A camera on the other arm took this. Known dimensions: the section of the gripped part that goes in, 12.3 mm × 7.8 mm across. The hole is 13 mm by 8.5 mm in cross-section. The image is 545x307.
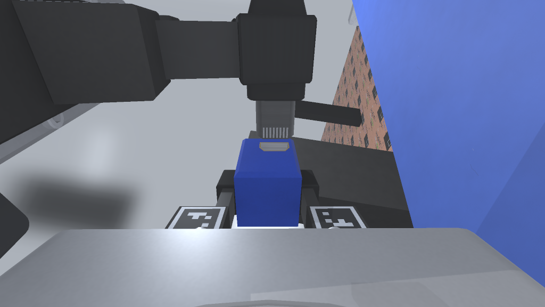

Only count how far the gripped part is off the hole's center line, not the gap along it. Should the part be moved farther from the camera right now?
Yes
